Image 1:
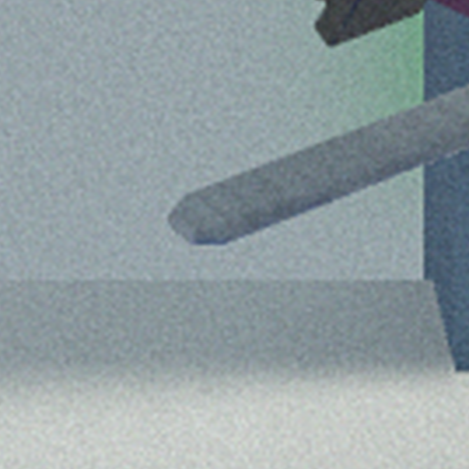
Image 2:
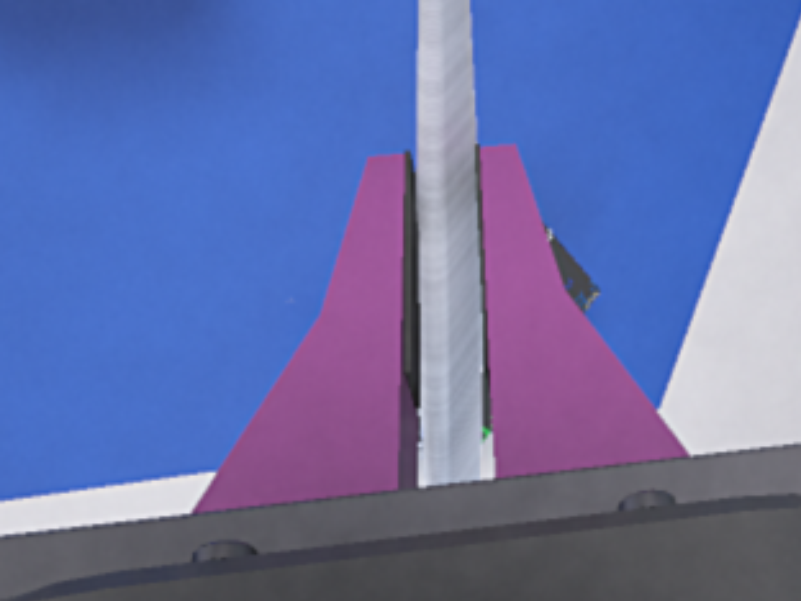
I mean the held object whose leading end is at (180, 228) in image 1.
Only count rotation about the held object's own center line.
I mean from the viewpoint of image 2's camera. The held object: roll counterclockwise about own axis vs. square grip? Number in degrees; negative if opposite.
-31
